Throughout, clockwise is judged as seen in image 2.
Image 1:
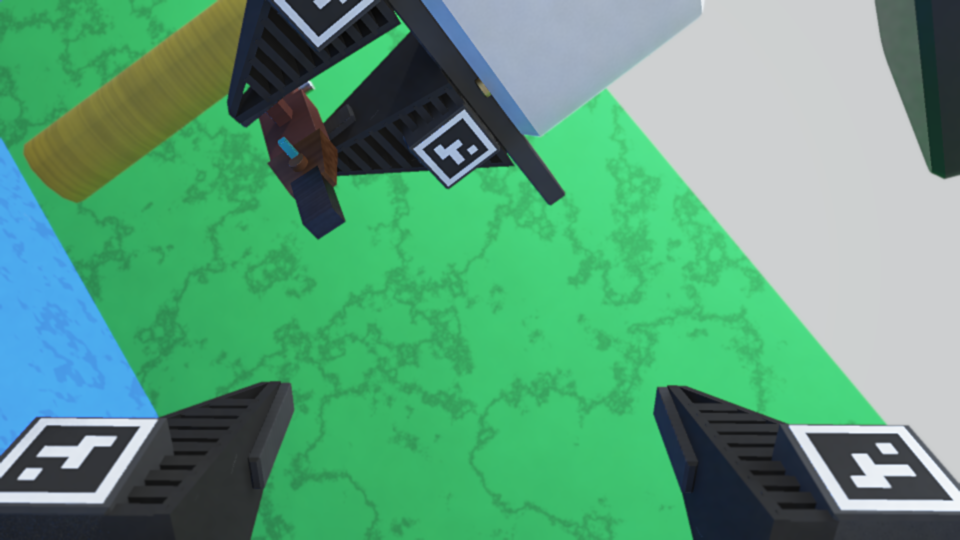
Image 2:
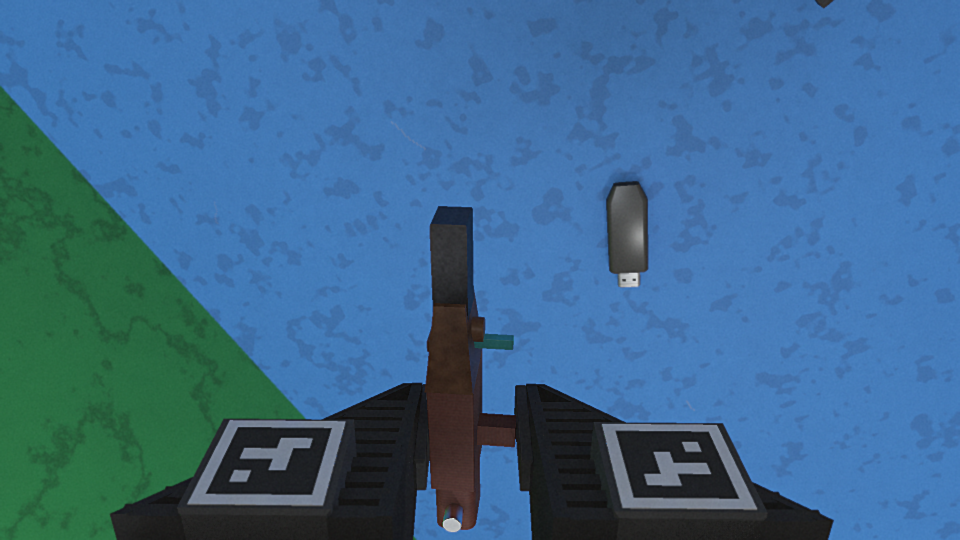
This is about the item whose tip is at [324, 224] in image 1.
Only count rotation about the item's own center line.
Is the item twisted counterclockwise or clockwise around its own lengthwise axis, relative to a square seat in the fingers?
clockwise
